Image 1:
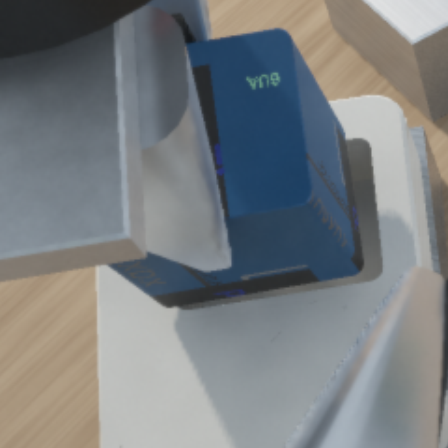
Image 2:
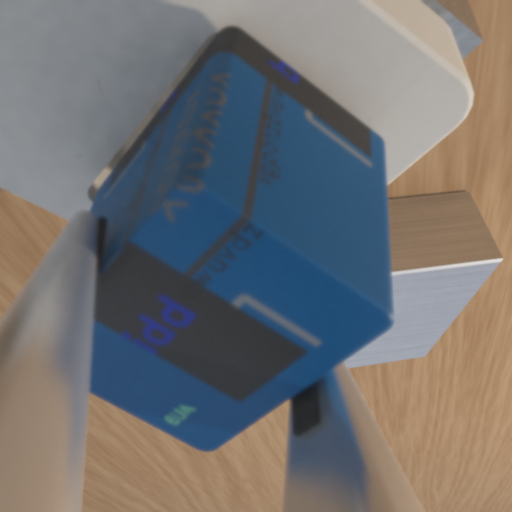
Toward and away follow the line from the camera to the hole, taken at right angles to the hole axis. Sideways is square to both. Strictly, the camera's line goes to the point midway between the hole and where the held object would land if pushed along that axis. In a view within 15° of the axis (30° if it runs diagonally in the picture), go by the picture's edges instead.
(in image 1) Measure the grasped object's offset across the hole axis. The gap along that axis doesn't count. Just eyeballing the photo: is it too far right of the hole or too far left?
It's too far left.
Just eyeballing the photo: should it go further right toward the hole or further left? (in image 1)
It should go further right.
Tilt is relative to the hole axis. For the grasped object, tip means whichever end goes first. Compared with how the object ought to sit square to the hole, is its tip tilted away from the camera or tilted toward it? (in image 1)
Away from the camera
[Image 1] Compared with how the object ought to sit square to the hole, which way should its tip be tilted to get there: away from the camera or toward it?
Toward it
